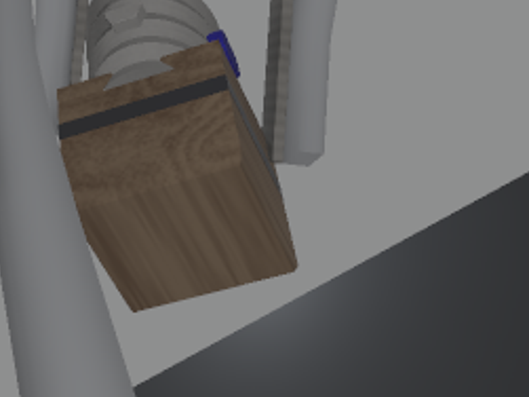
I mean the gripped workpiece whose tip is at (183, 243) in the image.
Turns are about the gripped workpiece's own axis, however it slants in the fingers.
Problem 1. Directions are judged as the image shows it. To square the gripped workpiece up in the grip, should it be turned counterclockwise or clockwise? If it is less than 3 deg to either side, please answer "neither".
clockwise
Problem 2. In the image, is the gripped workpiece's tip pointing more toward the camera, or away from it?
toward
